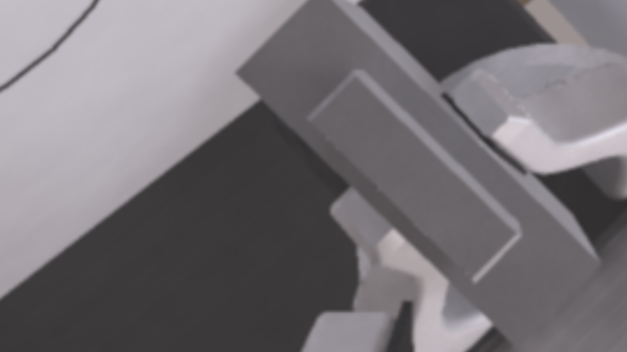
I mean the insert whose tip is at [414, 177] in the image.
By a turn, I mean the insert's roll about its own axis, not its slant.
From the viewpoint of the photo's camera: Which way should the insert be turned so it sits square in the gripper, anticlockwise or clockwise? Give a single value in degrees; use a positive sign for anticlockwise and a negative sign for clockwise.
-2

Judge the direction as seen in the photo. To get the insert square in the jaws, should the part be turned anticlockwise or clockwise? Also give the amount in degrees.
2° clockwise

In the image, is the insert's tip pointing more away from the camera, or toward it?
Toward
